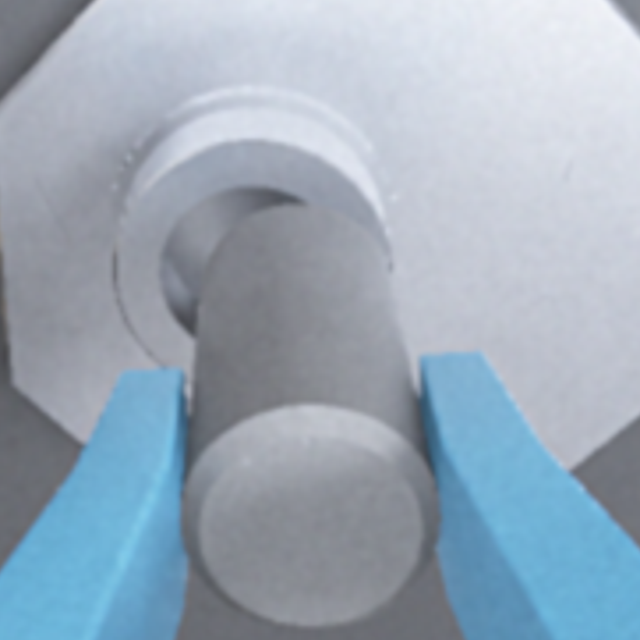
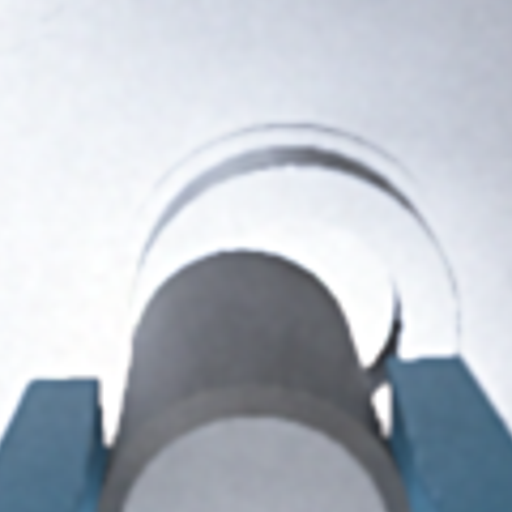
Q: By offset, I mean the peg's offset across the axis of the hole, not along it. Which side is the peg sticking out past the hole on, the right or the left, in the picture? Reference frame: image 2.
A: left
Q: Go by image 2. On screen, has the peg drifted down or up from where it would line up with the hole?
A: Down
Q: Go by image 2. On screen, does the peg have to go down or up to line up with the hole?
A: Up
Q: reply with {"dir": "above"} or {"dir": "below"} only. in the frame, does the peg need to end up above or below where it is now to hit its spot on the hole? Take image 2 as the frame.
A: {"dir": "above"}
